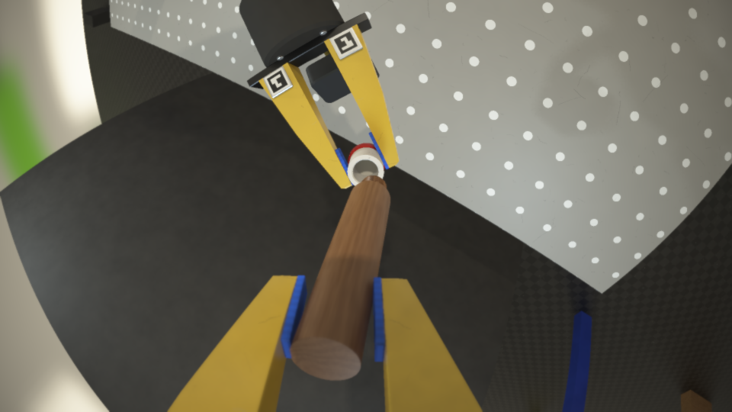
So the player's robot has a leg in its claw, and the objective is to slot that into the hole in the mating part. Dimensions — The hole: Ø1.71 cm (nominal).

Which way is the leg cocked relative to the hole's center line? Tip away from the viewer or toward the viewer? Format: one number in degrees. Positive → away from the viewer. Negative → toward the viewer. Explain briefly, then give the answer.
If it were straight, the leg would be seen about 22° from end-on
It's seen about 22° from end-on
Its tail end leans 22 - 22 = 0°
Answer: 0
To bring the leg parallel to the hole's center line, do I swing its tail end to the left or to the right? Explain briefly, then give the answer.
Tip at (373, 187)
50 mm back along its center line: (361, 229)
If it were straight, that would be at (372, 230)
The difference has a component of 10.6 px to the left
At about 2.27 px/mm, that's 10.6 / 2.27 = 4.7 mm
Its tail end leans asin(4.7 / 50) = 5° that way, so its tip points to the right
Answer: right
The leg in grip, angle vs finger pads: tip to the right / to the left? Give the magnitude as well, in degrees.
right, 7°
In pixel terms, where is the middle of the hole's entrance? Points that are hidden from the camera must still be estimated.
(365, 172)
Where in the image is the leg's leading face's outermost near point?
(374, 175)
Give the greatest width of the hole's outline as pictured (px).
26 px
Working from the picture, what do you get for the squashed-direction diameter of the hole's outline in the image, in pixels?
24 px
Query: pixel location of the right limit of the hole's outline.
(378, 173)
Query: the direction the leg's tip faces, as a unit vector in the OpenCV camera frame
[0.13, -0.42, 0.90]
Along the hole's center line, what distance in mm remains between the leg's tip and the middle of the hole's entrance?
26.7 mm
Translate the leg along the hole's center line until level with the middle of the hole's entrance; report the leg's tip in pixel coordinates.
(373, 172)
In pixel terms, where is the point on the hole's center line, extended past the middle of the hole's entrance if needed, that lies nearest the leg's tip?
(364, 187)
